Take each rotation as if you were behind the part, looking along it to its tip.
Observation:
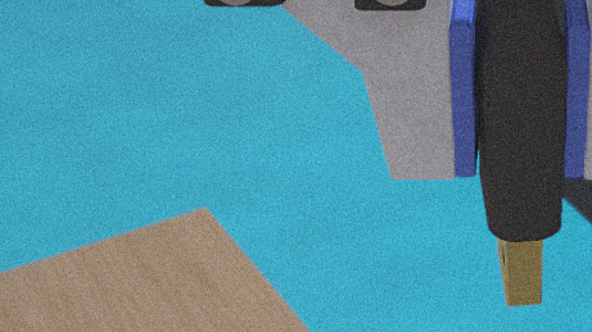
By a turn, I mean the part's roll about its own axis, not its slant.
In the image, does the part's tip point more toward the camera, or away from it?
Away
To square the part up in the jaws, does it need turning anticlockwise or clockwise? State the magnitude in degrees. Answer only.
7 degrees clockwise
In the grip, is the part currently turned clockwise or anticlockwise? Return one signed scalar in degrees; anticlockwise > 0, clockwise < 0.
7
